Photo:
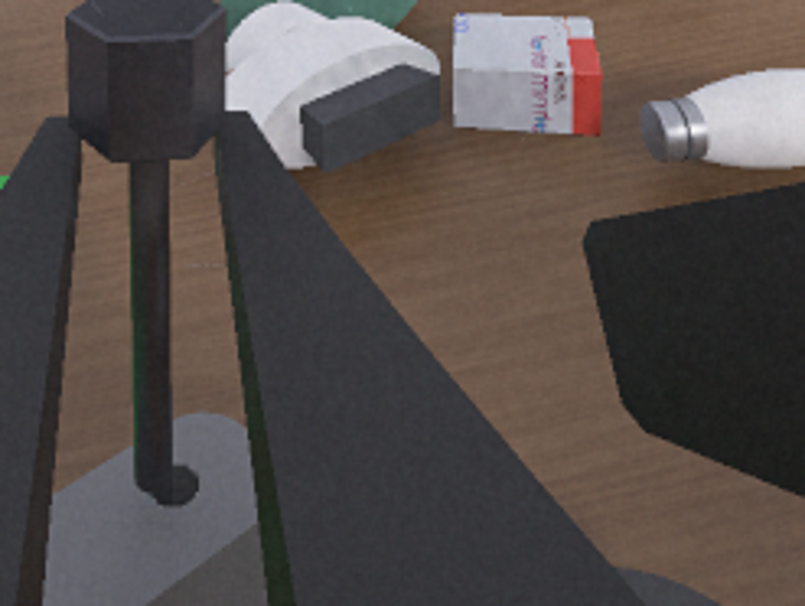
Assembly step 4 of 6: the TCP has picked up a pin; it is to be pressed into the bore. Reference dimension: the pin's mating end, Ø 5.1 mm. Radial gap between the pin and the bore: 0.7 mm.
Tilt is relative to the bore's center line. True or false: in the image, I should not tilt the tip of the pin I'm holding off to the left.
True

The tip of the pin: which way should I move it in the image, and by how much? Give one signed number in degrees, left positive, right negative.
-5°

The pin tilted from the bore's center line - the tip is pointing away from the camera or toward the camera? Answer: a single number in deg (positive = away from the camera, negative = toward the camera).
-2

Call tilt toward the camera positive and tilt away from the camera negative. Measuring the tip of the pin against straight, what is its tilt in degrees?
+2°

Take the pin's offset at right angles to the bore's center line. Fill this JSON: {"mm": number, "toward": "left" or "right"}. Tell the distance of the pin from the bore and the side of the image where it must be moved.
{"mm": 2.6, "toward": "right"}

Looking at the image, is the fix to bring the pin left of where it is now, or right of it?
The fix is to bring it right.

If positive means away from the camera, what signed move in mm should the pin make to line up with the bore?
+2.2 mm

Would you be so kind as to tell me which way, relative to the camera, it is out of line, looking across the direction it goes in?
Toward the camera
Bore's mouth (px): (174, 484)
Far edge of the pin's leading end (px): (152, 462)
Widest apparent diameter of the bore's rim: 49 px
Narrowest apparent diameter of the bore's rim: 41 px
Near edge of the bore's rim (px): (176, 505)
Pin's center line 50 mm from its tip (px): (148, 126)
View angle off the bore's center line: 44°
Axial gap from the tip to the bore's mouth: 3.9 mm
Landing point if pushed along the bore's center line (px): (156, 501)
